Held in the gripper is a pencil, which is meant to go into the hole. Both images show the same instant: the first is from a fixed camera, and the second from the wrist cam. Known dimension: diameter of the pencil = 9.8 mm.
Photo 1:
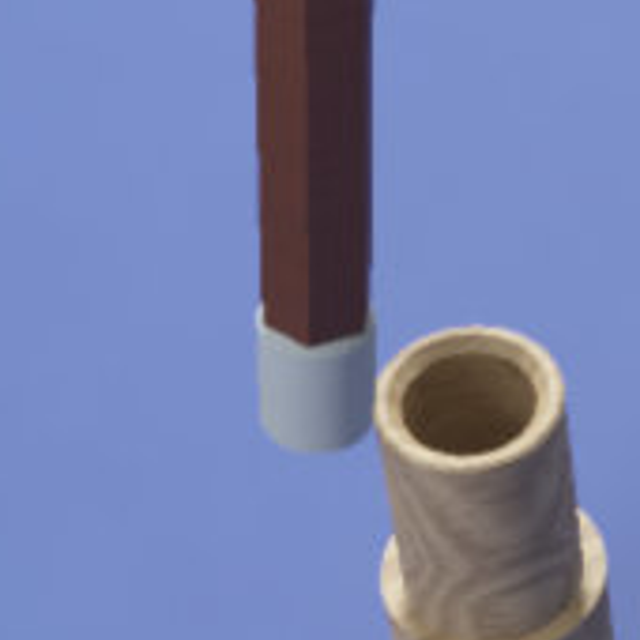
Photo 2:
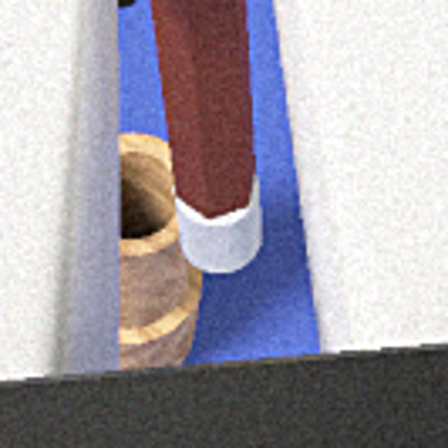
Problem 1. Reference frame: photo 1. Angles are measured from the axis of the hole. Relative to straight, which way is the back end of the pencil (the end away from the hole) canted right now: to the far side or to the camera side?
Far side

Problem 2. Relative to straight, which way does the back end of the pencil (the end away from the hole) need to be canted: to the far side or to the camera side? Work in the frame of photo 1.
Camera side

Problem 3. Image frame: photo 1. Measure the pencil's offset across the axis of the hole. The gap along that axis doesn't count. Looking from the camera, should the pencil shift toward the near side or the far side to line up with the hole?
Far side

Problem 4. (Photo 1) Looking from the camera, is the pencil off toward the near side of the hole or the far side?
Near side

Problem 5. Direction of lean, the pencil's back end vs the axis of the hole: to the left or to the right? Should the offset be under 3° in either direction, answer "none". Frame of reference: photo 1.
Right

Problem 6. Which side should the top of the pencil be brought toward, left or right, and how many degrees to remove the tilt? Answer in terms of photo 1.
Left, 8°

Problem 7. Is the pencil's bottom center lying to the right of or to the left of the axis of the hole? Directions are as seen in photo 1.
Left
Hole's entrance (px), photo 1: (467, 395)
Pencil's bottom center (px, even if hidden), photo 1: (317, 421)
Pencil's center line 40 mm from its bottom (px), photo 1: (314, 50)
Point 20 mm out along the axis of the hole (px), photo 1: (444, 235)
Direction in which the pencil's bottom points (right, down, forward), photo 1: [-0.05, 0.69, 0.72]
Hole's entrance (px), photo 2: (132, 190)
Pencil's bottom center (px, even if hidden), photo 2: (221, 240)
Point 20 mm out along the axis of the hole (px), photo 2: (137, 112)
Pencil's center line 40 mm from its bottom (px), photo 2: (203, 43)
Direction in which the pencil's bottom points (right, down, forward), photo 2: [0.05, 0.67, 0.74]
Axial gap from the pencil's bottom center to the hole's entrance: 4.7 mm
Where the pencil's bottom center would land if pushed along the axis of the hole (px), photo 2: (218, 256)
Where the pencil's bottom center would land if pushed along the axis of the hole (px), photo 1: (324, 457)
